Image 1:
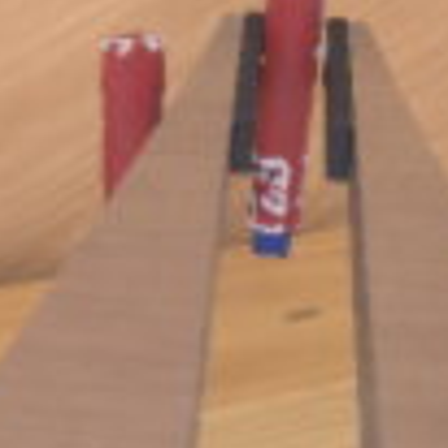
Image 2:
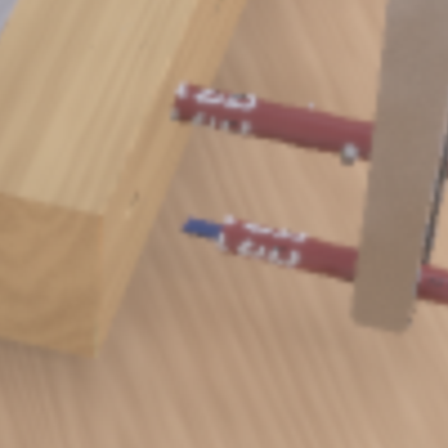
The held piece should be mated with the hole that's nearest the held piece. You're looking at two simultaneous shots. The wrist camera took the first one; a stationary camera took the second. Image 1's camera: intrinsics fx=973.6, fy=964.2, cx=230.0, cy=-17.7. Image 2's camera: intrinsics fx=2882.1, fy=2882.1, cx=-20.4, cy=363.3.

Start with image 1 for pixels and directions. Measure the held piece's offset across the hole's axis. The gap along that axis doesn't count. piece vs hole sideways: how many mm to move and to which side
4.7 mm, right

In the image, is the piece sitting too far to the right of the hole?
No

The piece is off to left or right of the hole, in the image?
Left

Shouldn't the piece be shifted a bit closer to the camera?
Yes
